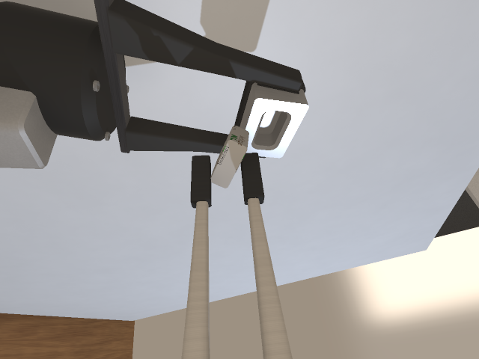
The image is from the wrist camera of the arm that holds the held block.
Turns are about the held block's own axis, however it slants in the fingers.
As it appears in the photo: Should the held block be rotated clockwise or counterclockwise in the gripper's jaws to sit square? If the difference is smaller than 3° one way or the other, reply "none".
Counterclockwise
